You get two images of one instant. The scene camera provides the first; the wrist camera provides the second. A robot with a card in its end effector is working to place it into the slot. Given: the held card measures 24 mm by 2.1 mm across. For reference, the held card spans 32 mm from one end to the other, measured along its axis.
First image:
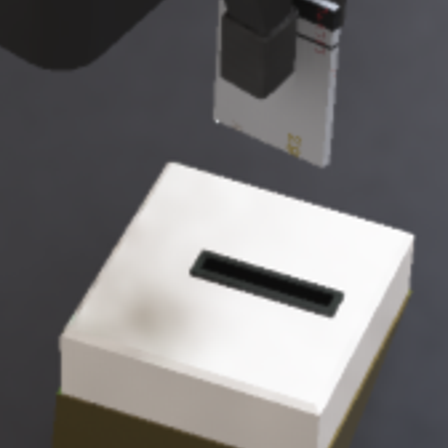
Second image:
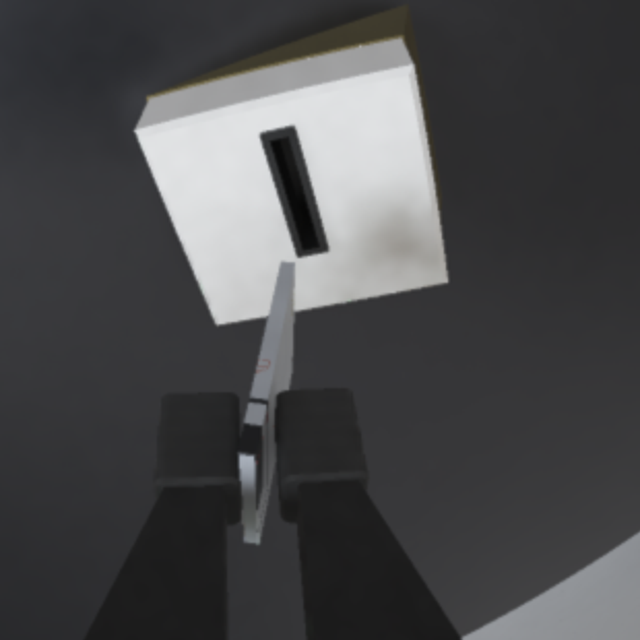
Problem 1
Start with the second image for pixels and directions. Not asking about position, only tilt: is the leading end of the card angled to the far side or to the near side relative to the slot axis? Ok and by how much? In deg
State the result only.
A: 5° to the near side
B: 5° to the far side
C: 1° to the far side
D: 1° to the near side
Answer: A
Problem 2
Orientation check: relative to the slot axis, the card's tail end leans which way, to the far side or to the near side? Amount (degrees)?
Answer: far side, 5°
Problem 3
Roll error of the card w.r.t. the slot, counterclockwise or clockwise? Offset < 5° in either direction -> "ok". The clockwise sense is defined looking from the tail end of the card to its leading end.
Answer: clockwise
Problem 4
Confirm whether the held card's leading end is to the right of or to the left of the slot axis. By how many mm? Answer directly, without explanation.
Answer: left, 1.3 mm
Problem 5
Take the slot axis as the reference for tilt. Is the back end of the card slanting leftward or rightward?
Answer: It slants leftward.
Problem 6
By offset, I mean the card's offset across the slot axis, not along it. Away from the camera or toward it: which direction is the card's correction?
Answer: Toward the camera.
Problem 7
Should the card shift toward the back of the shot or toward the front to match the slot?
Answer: Toward the front
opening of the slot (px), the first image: (267, 281)
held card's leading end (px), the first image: (271, 141)
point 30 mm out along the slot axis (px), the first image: (275, 160)
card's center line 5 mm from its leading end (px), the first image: (272, 117)
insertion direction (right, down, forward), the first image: [-0.11, 0.66, 0.74]
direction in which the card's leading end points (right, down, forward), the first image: [-0.11, 0.76, 0.64]
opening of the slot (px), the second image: (296, 196)
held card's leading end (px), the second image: (287, 319)
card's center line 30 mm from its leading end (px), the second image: (252, 490)
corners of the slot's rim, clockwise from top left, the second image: (269, 140), (288, 136), (320, 247), (302, 251)
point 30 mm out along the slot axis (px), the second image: (295, 299)
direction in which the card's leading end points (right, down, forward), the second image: [0.18, -0.65, 0.74]
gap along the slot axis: 32.4 mm
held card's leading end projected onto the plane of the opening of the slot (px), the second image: (289, 205)
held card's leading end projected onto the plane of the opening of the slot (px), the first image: (263, 273)
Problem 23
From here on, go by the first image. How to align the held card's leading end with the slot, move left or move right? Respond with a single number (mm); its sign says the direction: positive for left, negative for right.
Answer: -0.9
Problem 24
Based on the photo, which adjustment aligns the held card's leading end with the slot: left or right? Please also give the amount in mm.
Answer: right, 0.9 mm
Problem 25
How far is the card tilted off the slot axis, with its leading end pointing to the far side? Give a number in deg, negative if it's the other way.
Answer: -9
